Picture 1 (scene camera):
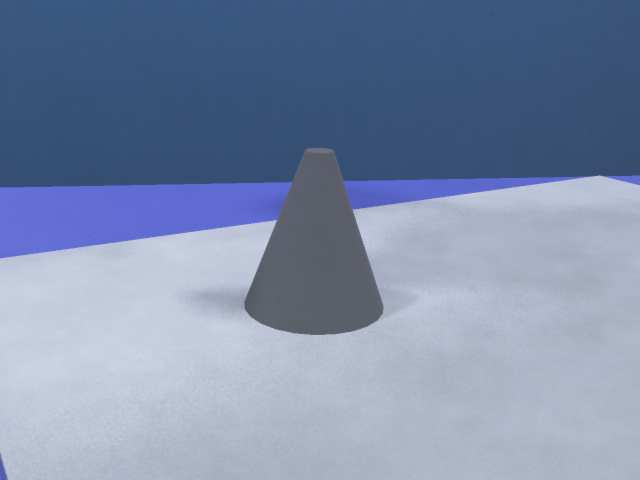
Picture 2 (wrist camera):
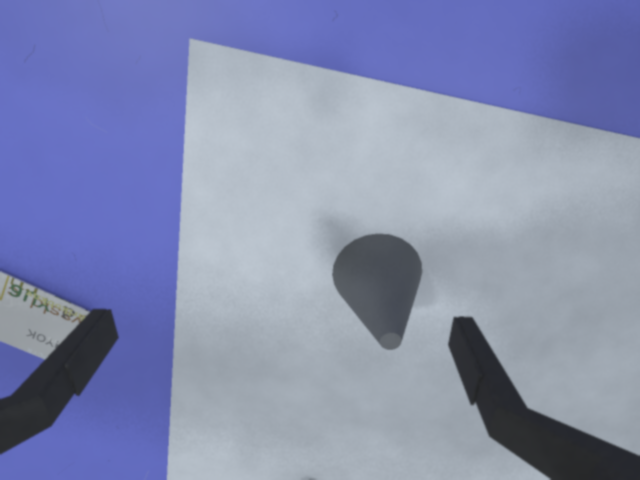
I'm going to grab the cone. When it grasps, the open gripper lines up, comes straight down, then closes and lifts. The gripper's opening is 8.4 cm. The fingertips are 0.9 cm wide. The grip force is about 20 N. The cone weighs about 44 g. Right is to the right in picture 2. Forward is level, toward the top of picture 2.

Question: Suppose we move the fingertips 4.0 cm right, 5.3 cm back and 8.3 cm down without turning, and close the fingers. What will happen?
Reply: It's held firmly, and lifts cleanly.
